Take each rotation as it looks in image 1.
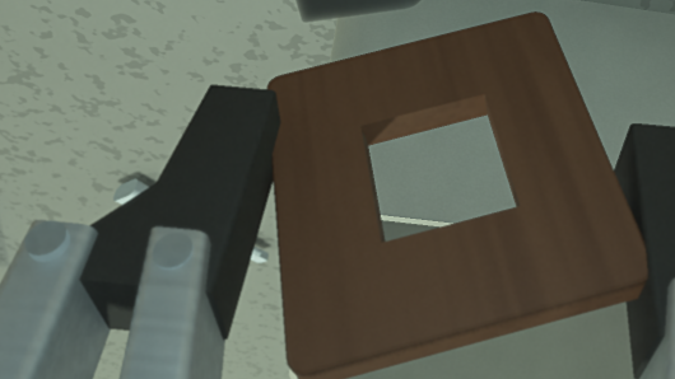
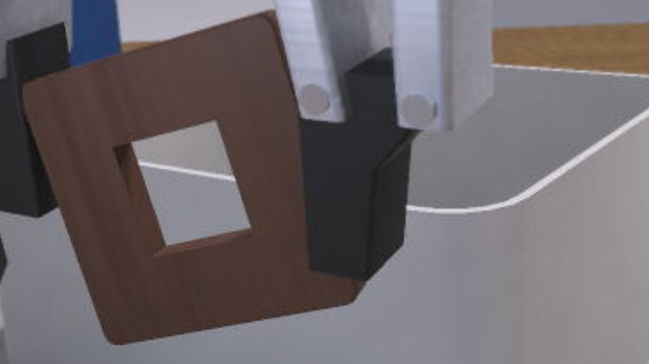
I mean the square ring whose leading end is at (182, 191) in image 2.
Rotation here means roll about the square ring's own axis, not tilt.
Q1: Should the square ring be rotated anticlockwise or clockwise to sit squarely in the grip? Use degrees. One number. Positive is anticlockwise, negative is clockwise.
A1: -17

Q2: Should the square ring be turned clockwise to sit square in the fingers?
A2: yes
